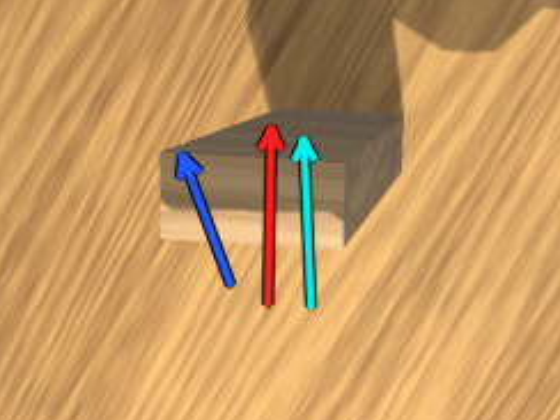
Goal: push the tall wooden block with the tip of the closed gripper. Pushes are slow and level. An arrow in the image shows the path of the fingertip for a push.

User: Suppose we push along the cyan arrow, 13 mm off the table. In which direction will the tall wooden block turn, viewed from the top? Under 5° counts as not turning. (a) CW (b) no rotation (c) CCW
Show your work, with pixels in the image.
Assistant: The push goes from [310, 305] to [303, 140].
In the image, it goes mostly up.
The center of mass is at [307, 164]. Projected to the push's height, it's at [334, 145].
The push's line passes left of the center of mass.
Pushing up, left of the center of mass, turns it clockwise.
Answer: a
